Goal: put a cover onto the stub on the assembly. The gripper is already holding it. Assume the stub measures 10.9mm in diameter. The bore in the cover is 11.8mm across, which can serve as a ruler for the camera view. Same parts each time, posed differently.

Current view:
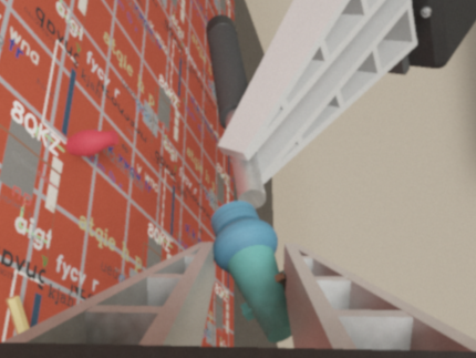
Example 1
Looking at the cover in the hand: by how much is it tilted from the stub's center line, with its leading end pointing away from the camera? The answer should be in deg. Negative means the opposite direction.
0
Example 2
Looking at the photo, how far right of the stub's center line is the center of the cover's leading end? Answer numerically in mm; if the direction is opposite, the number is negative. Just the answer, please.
-8
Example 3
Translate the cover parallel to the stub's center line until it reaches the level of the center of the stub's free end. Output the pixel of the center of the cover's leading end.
[230, 199]

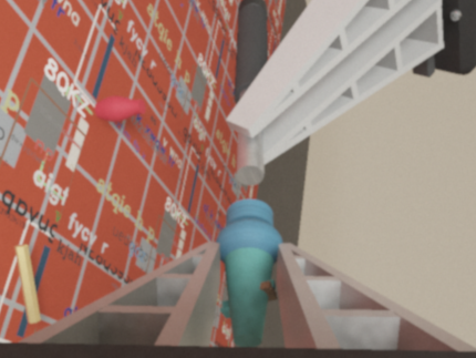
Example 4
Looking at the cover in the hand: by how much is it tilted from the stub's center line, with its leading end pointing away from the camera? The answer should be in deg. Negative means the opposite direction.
0
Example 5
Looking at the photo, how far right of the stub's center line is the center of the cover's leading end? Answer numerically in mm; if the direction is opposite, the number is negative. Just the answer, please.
0
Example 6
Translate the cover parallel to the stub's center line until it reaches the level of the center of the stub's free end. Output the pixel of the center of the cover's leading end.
[250, 175]

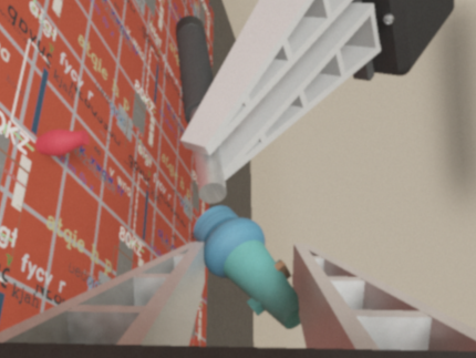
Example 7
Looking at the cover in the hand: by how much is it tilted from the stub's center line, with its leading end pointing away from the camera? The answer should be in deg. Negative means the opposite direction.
5
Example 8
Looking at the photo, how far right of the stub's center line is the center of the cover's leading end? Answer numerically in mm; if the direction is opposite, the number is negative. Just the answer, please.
-1
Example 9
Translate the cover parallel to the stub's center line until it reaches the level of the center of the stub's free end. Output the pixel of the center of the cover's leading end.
[210, 197]

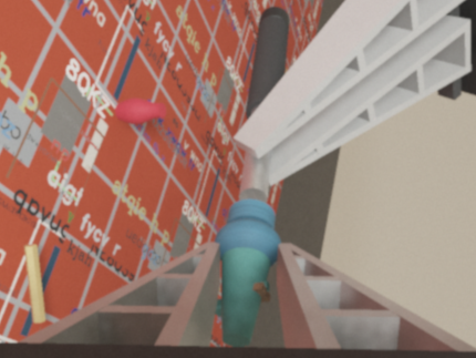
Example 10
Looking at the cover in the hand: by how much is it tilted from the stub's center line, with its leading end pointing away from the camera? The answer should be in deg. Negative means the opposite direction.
0
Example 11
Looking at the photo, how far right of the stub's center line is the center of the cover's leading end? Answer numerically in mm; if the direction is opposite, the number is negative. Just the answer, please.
0
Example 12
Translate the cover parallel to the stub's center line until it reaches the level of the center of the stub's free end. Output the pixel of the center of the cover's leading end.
[253, 197]

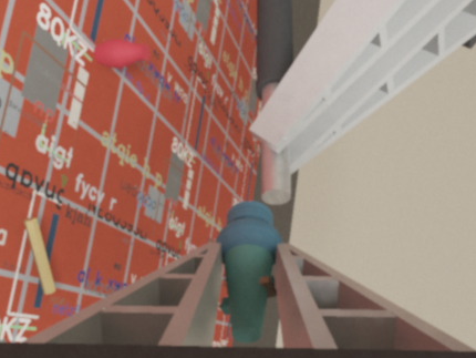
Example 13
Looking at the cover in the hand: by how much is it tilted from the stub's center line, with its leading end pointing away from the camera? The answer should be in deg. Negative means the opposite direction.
18
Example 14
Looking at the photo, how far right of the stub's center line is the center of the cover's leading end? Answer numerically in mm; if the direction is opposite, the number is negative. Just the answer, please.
-10
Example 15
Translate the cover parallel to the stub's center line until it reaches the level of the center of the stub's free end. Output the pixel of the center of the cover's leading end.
[249, 203]

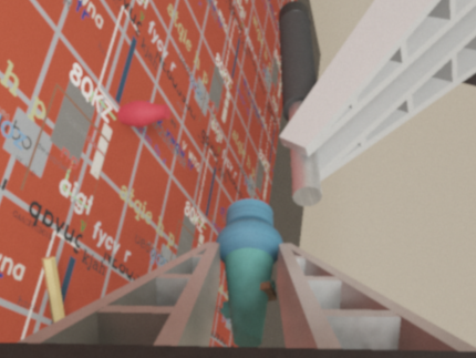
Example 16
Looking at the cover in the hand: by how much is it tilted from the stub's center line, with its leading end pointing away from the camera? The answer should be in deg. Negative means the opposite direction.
0
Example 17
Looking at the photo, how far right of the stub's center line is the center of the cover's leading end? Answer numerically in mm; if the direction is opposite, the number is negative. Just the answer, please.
-22
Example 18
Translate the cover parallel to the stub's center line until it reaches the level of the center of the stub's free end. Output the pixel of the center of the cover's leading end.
[249, 199]

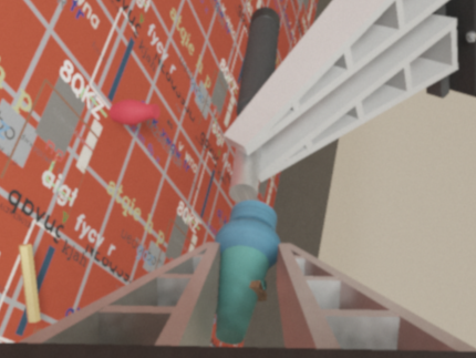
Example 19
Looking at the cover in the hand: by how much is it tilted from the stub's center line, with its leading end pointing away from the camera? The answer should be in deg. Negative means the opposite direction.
2
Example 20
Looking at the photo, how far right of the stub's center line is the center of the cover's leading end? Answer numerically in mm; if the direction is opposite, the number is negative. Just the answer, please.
5
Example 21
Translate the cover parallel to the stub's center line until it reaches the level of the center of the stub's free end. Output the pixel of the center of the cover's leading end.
[256, 194]

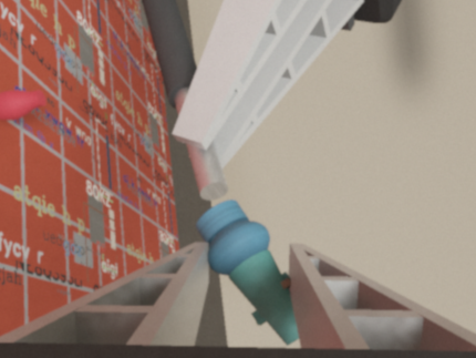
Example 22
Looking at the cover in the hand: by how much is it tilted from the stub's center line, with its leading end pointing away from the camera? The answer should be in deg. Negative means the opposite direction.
-12
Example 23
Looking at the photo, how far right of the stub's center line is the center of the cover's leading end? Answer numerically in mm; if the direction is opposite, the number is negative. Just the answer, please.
-2
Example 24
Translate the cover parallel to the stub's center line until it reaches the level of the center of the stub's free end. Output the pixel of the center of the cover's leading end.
[208, 185]
